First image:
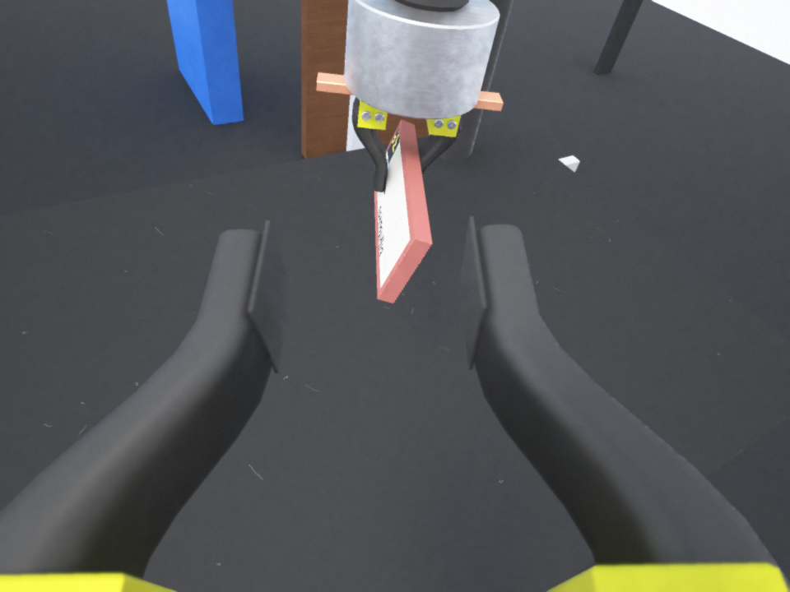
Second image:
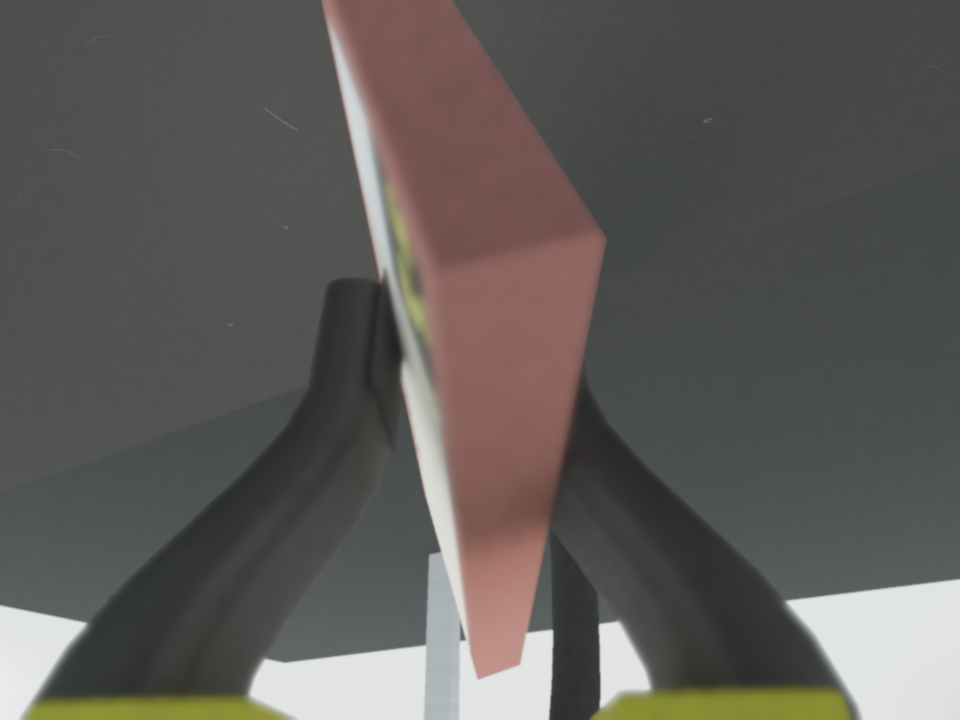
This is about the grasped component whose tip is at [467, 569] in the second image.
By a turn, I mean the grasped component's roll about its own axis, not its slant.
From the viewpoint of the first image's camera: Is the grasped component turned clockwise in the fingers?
yes
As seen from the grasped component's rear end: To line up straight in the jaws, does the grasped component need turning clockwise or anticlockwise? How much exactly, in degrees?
17° clockwise
